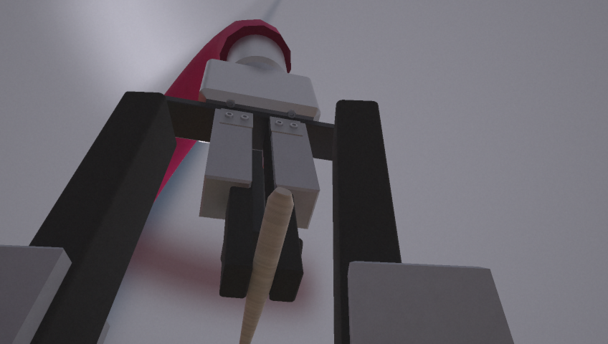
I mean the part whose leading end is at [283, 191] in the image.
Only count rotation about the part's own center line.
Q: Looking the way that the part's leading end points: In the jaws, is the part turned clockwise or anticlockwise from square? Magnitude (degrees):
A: 22° anticlockwise

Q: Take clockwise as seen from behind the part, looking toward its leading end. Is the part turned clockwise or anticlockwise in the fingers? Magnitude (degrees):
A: 22° anticlockwise
